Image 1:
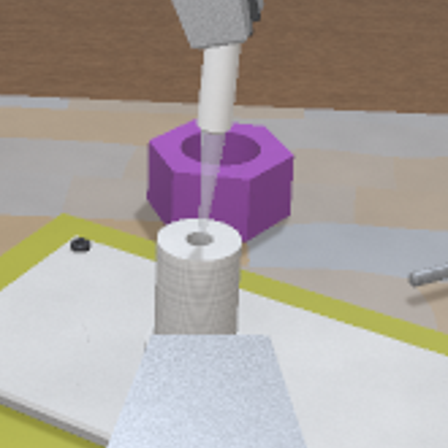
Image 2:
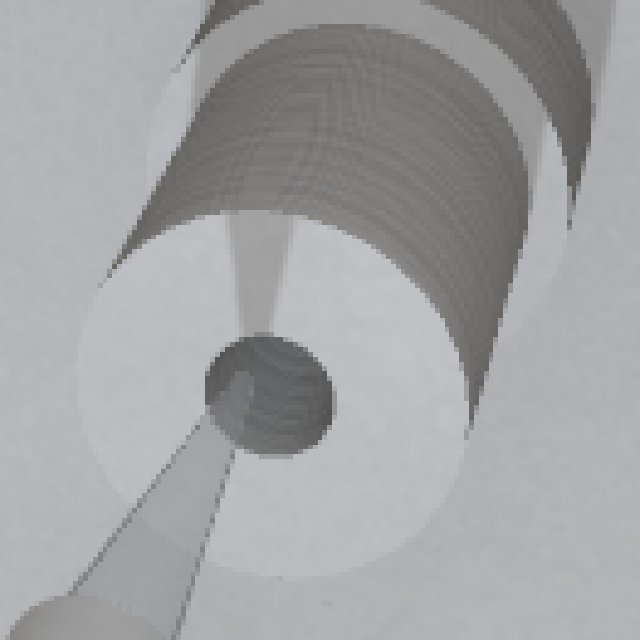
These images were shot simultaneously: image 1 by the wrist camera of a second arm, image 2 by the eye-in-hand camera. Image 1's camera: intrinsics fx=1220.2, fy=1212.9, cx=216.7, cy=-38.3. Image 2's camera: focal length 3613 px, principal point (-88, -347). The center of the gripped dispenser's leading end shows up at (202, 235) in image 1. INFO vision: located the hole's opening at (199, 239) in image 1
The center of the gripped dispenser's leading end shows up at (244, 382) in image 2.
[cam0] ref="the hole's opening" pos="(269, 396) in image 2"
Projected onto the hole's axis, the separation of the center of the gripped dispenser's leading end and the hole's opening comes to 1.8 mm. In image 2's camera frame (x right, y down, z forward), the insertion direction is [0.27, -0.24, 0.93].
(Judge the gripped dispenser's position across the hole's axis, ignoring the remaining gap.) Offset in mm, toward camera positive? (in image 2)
1.1 mm
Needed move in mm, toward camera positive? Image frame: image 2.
-1.1 mm
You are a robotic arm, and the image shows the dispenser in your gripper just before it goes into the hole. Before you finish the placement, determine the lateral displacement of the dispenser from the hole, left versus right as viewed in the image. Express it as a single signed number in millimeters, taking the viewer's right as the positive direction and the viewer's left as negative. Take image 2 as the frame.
-1.3 mm
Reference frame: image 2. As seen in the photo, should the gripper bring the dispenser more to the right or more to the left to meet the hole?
It should bring it more to the right.
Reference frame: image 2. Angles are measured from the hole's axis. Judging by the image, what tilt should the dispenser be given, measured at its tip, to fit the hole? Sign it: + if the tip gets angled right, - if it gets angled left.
-2°
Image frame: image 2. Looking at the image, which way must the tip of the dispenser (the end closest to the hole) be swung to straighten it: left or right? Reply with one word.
left
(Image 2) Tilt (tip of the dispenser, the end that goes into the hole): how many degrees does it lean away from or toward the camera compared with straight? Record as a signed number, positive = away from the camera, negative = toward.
-3°
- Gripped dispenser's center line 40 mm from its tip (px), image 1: (221, 58)
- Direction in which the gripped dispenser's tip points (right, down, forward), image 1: [-0.10, 0.96, 0.25]
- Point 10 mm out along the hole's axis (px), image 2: (228, 496)
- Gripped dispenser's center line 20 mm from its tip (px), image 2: (127, 609)
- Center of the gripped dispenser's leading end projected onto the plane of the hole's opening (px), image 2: (251, 365)
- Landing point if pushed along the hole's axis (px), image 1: (202, 242)
